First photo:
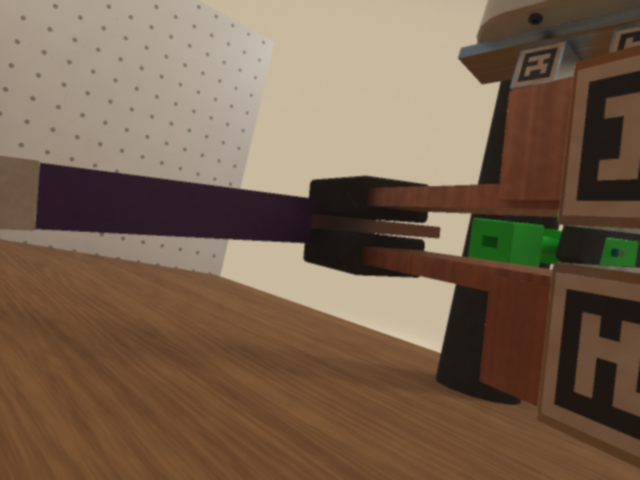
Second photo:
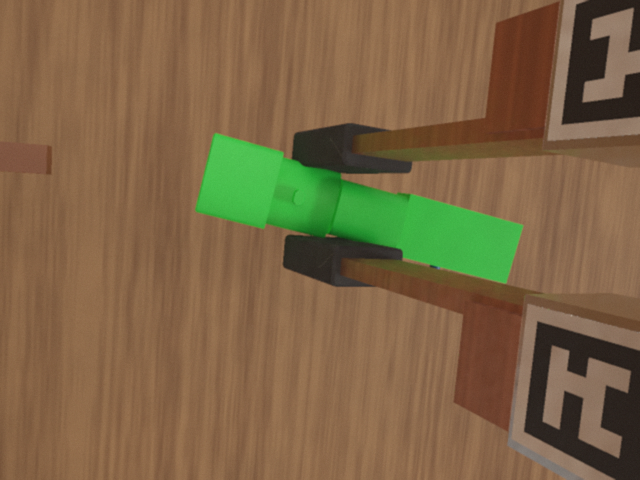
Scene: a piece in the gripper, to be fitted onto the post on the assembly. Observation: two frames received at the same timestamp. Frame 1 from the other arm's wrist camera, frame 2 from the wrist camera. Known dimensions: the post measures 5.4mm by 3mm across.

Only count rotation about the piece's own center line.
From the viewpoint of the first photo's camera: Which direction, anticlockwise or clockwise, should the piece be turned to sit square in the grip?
Anticlockwise
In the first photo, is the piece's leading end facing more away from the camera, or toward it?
Toward
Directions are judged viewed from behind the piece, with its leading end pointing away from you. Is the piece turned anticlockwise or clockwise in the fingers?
Anticlockwise
